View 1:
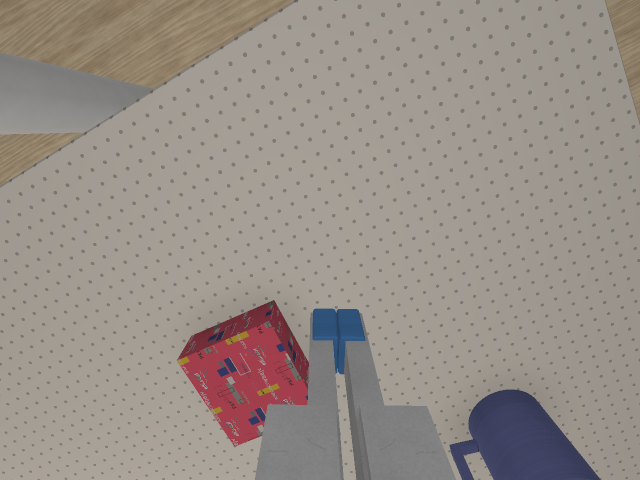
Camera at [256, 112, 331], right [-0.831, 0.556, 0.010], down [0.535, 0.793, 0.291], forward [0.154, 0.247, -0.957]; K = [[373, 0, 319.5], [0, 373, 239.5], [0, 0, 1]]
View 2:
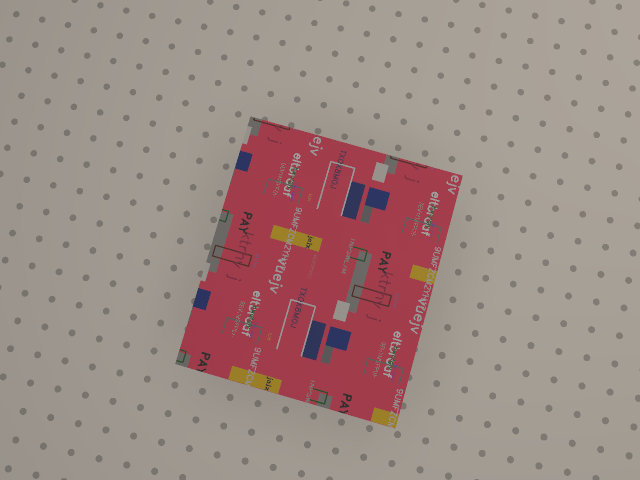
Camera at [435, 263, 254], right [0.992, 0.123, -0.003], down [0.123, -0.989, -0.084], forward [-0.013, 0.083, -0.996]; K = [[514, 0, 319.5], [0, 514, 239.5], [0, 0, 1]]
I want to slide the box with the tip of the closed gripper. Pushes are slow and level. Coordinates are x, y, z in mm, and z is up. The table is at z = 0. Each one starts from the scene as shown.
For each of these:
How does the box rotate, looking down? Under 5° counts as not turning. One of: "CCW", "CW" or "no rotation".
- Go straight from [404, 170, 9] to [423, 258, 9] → CW
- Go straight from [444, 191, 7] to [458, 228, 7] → CCW
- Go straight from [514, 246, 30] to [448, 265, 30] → no rotation
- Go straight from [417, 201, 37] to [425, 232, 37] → no rotation
